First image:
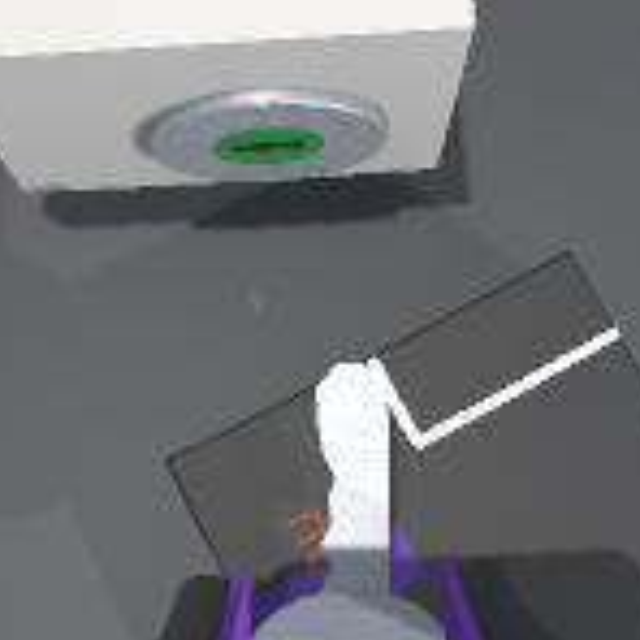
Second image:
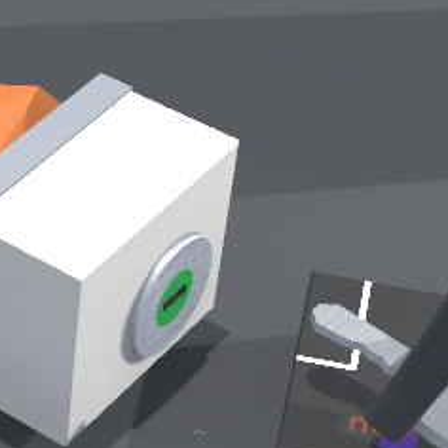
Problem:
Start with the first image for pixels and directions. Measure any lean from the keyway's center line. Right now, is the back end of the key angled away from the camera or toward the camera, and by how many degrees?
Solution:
Away from the camera, 5 degrees
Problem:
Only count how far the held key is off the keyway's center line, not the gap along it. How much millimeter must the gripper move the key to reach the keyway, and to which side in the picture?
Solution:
8.2 mm to the left
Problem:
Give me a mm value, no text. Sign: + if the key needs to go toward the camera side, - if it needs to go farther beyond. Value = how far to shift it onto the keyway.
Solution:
-8.0
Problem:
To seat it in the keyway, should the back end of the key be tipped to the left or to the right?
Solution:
right
